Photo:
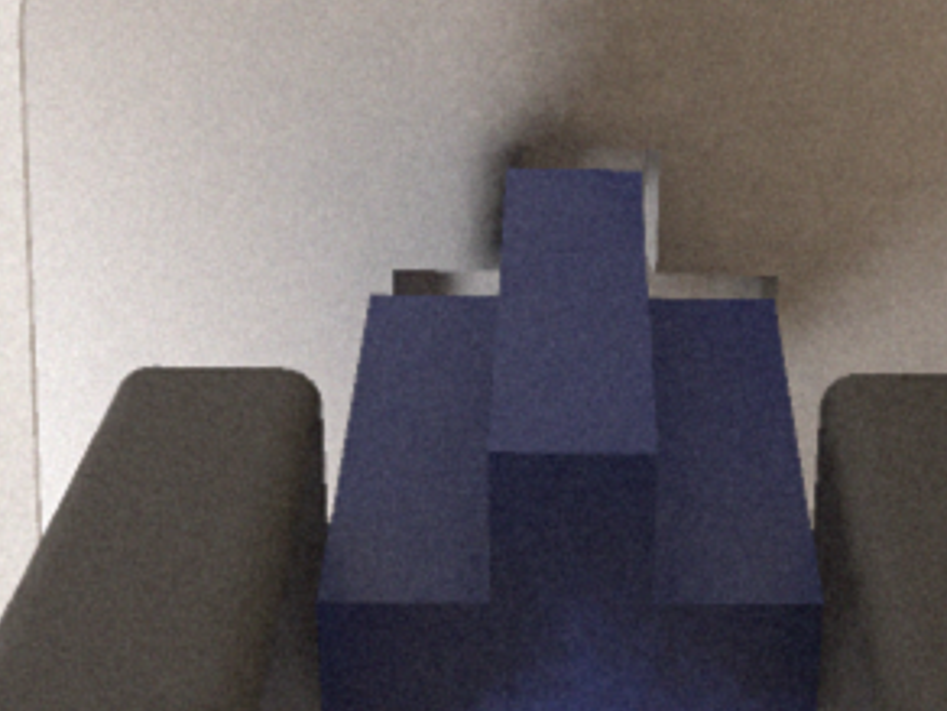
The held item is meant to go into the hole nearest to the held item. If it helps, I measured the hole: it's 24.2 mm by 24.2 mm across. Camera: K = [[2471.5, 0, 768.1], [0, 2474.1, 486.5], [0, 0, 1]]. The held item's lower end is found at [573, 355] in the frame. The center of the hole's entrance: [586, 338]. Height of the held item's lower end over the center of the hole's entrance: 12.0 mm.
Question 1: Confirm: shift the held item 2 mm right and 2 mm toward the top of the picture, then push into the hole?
No. That move goes the wrong way. Tilt the held item's tail end 5 degrees right and 12 degrees toward the top of the picture, pivoting on its leading end. Shift the held item 2 mm right and 2 mm toward the bottom of the picture. Then guide it straight in.

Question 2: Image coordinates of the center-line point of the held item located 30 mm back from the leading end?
[571, 635]

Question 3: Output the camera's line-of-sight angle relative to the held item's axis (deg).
26 degrees

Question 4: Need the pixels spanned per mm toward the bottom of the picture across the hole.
15.4

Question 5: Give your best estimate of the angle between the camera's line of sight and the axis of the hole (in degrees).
15 degrees

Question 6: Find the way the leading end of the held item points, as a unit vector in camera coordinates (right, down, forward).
[-0.07, -0.49, 0.87]

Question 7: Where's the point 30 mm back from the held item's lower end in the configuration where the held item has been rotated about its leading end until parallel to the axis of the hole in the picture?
[624, 512]

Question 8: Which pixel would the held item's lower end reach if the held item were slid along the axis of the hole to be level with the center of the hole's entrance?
[558, 308]
